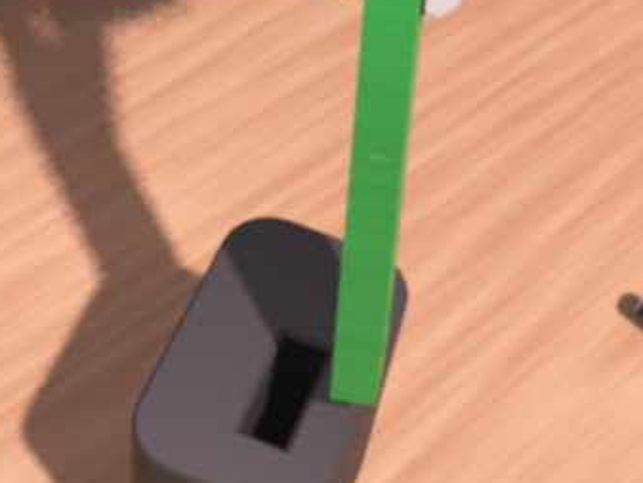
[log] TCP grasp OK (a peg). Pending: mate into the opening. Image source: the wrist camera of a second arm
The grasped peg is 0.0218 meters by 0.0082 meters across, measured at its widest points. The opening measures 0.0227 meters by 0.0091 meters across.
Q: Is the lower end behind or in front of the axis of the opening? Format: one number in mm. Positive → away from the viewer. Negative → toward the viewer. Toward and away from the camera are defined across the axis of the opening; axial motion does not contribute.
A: 5
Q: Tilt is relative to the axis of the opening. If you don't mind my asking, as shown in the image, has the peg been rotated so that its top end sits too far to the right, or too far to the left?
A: Its top end sits 6° too far to the left.
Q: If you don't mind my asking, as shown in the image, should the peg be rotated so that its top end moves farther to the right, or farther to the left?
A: Its top end should move 6° farther to the right.
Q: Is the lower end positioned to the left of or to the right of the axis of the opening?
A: Right
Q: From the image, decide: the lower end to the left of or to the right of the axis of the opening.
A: Right
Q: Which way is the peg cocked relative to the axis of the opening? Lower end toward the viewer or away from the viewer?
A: Toward
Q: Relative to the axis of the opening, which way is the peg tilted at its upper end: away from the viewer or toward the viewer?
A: Away
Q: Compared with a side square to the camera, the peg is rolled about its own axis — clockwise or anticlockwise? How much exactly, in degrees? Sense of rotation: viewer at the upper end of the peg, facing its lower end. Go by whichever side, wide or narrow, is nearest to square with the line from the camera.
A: Clockwise, 3 degrees
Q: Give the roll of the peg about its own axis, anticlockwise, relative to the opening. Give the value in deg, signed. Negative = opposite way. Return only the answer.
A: 11
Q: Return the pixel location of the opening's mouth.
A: (285, 388)
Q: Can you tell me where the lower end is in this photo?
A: (360, 364)
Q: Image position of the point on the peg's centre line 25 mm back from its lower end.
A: (371, 252)
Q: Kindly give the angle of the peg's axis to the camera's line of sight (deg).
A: 52 degrees
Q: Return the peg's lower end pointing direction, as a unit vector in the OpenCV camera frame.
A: [-0.02, 0.83, 0.56]
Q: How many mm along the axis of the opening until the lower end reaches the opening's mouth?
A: 5 mm
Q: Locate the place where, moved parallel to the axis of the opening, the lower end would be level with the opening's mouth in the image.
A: (356, 379)
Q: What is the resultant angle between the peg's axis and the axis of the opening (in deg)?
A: 21 degrees
